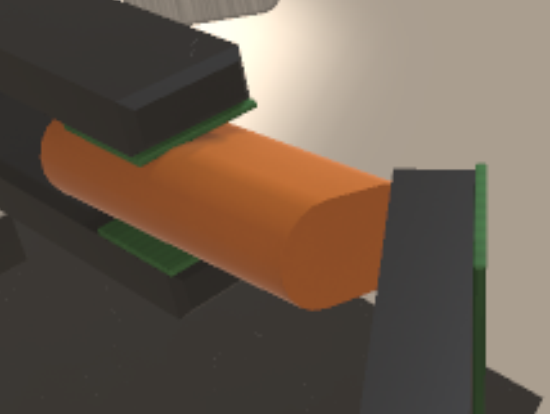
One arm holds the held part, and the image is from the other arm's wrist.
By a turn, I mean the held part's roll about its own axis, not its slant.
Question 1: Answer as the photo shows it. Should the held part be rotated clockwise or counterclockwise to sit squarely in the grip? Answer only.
Counterclockwise

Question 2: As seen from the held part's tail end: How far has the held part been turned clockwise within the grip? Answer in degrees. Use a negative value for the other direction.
-15

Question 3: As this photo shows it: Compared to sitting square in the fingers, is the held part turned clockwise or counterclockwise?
Clockwise
